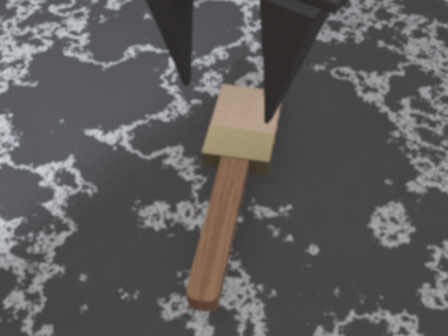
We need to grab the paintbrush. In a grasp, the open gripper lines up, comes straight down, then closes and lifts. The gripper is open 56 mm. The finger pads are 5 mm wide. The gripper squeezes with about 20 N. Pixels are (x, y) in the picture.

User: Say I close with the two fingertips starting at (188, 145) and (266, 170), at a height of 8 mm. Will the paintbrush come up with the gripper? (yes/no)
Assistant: yes
